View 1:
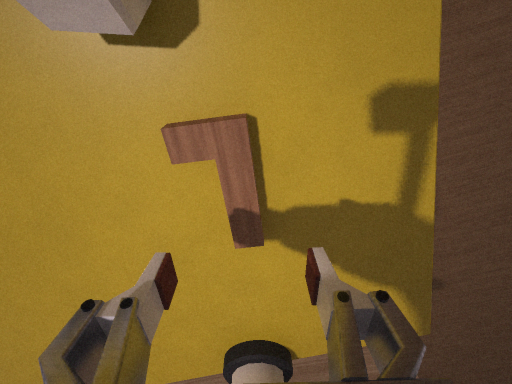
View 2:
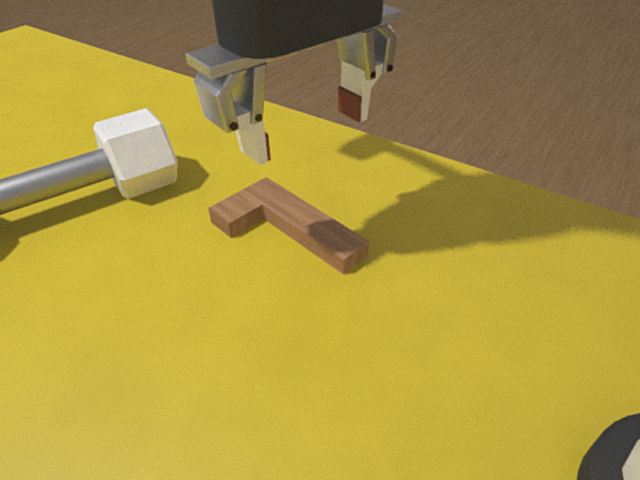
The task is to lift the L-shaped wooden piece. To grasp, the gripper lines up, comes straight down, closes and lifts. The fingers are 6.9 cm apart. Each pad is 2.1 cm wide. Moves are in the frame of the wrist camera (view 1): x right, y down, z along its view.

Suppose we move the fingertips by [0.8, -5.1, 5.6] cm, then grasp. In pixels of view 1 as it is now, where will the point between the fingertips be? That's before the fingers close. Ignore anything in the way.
[255, 175]

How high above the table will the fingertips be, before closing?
0.7 cm

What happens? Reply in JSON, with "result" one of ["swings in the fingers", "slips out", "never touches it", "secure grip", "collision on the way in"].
{"result": "secure grip"}

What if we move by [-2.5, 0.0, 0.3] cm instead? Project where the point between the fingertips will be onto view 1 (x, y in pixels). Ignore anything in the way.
[193, 262]

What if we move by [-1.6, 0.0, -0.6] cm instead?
[207, 268]

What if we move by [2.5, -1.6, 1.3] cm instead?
[285, 231]

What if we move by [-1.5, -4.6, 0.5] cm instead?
[214, 178]

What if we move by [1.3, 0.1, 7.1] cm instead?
[262, 240]

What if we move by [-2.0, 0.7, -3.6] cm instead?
[180, 314]

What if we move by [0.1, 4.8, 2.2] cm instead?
[244, 332]
